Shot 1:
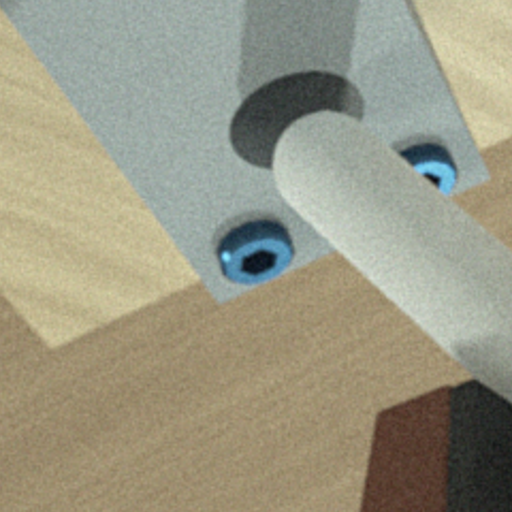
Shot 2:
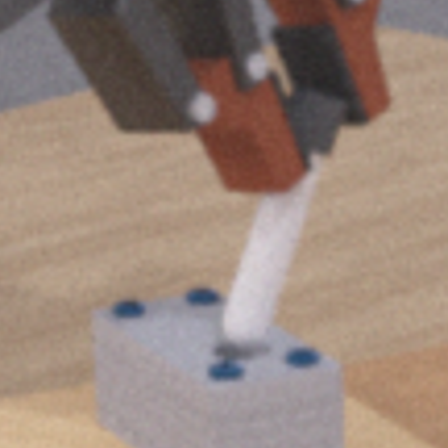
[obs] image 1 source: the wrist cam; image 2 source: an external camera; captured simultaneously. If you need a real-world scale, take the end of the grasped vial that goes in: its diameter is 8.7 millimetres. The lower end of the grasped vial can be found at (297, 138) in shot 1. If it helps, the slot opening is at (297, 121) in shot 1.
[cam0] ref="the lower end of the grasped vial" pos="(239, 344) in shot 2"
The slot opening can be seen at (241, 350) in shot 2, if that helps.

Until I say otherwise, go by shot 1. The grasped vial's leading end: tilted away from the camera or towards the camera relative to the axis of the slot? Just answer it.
Away

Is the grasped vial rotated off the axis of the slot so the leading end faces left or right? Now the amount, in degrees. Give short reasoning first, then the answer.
Leading end at (297, 138)
20 mm back along its center line: (445, 271)
If it were straight, that would be at (361, 324)
The difference has a component of 96.9 px right
At about 13.28 px/mm, that's 96.9 / 13.28 = 7.3 mm
Its back end leans asin(7.3 / 20) = 21° that way, so its leading end points left
=> Left, 21°

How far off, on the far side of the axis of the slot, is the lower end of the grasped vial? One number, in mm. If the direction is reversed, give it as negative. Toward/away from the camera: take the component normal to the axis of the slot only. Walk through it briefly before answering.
Shot 1: leading end at (297, 138), slot at (297, 121)
Shot 2: leading end at (239, 344), slot at (241, 350)
Let g be the gap along the axis, d the offset away from shot 1's camera, and s the offset to the right in shot 1
s ≈ -0.5 mm
In shot 1 it looks 1.3 mm out along the axis: 0.74 g + 0.67 d = 1.3
In shot 2 it looks 1.2 mm out along the axis: 0.95 g - 0.29 d + 0.09 s = 1.2
Solving: g = 1.4 mm, d = 0.4 mm
=> 0.4

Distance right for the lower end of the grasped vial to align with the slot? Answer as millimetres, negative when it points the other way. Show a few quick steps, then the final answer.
Leading end at (297, 138), slot at (297, 121)
Gap along the axis ≈ 1.4 mm
Pushed straight in, it lands at (293, 126)
Its miss has a component of 5.5 px left
Scale that way ≈ 12.19 px/mm
Offset = 5.5 / 12.19 = 0.5 mm
=> 0.5

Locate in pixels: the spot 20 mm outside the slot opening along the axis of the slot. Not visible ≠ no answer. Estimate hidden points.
(361, 304)

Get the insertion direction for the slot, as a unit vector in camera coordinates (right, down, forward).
[-0.35, -0.65, 0.68]

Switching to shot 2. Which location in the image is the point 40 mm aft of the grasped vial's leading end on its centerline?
(306, 138)

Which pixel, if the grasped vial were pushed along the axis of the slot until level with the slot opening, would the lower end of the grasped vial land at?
(239, 351)
